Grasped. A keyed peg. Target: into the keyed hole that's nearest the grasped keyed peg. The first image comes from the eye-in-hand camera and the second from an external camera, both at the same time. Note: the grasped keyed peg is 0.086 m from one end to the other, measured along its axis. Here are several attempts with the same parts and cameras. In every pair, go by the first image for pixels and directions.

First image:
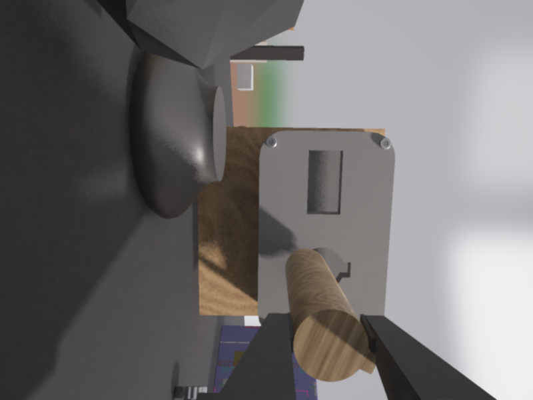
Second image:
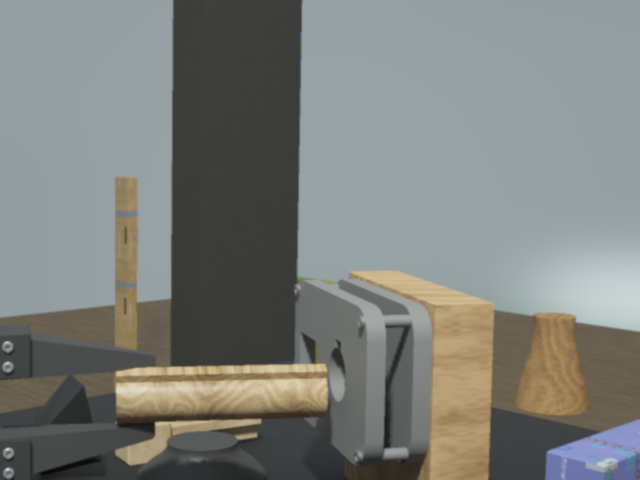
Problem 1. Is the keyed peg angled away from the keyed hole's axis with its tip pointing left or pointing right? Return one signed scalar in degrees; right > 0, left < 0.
-2

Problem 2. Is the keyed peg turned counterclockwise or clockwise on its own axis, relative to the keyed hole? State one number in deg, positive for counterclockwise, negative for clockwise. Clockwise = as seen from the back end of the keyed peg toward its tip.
-23

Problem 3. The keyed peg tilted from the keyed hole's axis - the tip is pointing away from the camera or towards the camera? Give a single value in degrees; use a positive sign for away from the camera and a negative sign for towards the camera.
6

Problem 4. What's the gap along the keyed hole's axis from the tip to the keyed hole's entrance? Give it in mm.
5.5 mm

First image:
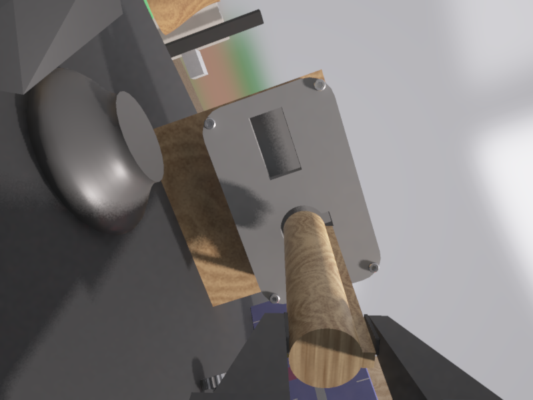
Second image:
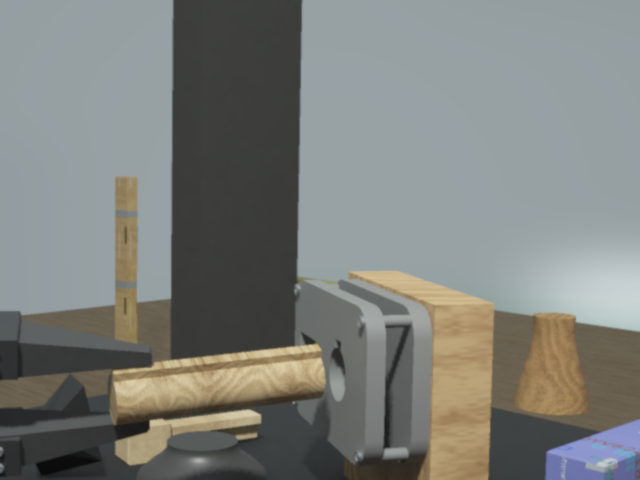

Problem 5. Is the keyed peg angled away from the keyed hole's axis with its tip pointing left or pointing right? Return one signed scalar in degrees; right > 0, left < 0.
3

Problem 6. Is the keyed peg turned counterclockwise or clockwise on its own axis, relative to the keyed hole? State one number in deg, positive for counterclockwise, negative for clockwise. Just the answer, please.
-20

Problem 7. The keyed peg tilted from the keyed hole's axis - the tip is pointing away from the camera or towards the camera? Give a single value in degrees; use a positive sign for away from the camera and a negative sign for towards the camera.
-5

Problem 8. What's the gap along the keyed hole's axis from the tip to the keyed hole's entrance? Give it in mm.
8.8 mm

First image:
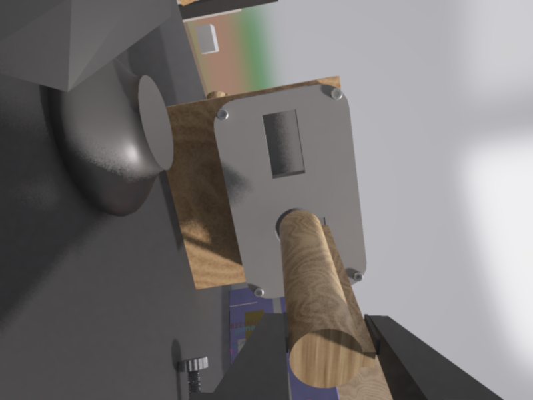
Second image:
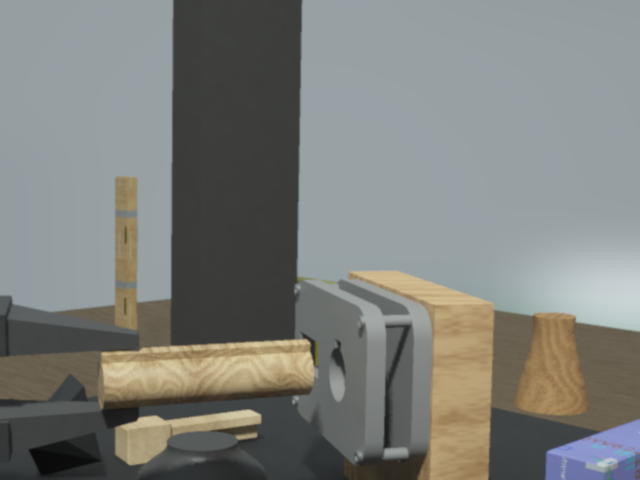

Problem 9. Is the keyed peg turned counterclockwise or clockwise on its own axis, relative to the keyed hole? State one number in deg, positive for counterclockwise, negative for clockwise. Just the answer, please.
-11

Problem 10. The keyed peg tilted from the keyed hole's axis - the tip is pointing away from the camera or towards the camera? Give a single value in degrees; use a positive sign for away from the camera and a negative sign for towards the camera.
-3

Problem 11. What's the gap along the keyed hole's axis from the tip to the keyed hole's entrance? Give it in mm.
12.5 mm

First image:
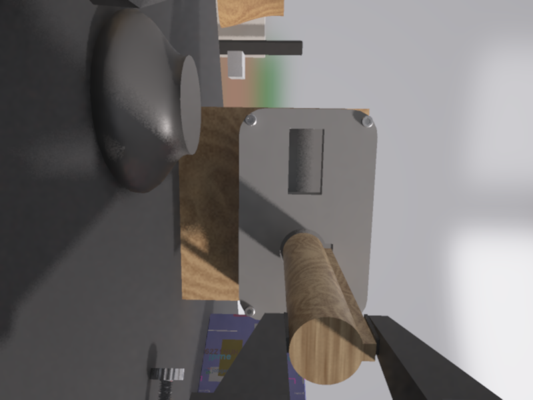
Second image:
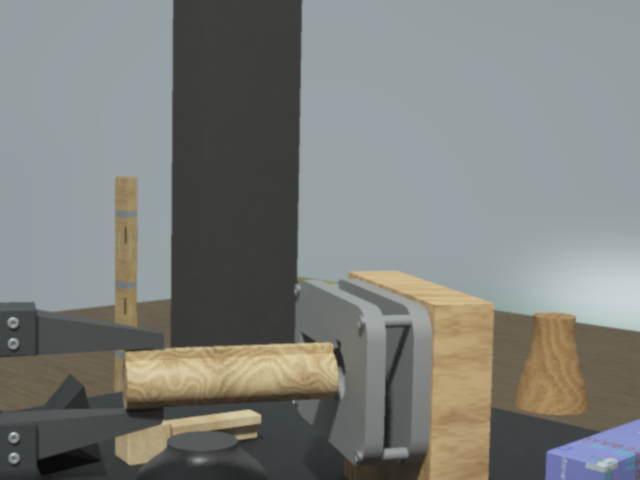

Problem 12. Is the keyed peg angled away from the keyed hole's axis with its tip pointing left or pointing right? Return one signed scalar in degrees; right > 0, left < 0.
0

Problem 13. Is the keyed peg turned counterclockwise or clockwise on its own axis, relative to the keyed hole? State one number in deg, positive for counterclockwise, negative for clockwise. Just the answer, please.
0

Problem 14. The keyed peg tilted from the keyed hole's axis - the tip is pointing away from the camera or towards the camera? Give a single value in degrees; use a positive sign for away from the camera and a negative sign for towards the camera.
0

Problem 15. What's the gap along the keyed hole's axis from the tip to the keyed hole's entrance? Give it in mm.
2.9 mm
